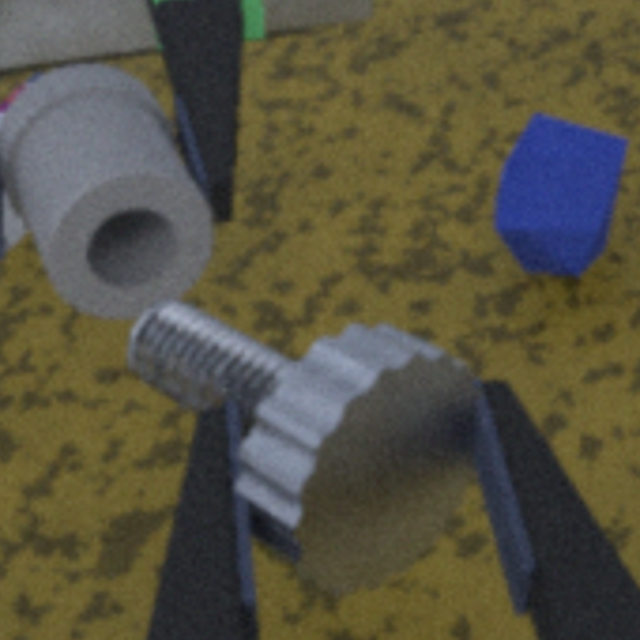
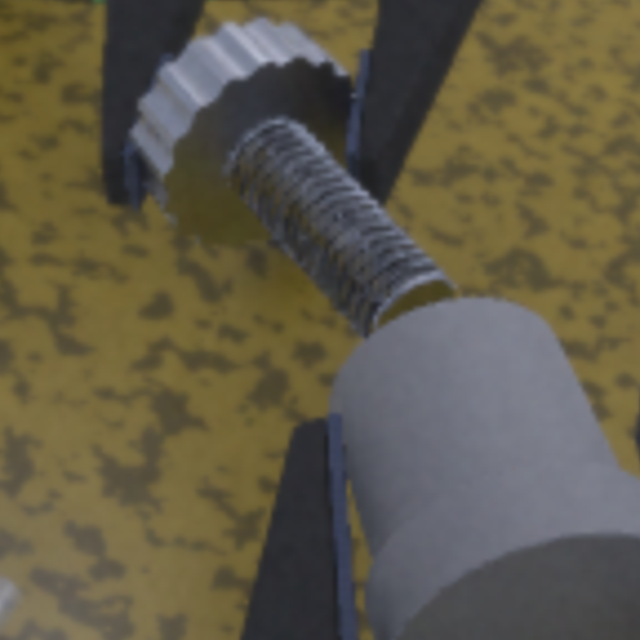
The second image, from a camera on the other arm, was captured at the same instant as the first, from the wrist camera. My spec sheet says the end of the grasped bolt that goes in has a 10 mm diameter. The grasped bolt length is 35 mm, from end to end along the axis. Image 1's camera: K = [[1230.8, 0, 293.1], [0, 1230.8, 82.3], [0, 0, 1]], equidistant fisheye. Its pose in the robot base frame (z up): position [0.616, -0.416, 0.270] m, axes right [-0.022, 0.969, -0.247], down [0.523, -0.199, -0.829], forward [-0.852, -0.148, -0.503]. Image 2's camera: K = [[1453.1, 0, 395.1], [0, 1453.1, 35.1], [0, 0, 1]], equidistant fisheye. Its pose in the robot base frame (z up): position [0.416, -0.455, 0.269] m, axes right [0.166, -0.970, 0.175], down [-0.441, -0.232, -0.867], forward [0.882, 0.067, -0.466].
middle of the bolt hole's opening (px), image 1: (132, 248)
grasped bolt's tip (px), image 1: (163, 340)
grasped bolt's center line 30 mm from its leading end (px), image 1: (359, 456)
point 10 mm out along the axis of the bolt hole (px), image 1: (156, 296)
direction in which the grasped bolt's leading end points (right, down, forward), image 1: [-0.66, -0.21, 0.72]
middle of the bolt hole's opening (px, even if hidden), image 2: (446, 386)
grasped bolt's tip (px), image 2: (415, 319)
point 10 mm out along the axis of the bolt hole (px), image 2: (417, 309)
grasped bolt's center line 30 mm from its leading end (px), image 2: (251, 139)
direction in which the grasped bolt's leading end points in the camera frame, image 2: [0.56, 0.50, -0.66]
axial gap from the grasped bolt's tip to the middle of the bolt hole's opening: 12.9 mm
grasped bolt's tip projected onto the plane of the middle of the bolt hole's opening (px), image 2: (452, 416)
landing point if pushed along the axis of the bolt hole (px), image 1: (132, 276)
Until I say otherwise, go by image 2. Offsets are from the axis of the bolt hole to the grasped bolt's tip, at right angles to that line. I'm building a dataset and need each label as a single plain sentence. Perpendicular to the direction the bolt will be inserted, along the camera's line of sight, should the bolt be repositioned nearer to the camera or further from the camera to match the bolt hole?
It should be repositioned nearer to the camera.
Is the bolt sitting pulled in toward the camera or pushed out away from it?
Pushed out away from the camera, 3.8 mm.
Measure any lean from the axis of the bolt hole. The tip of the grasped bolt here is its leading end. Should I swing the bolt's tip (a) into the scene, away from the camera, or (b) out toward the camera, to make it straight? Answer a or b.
b
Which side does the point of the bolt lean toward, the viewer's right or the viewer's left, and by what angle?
The viewer's right, 18.5°
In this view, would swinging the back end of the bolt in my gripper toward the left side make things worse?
Yes
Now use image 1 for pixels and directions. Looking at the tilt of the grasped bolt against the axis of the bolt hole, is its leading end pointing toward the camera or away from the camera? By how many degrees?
away, 0.8 degrees
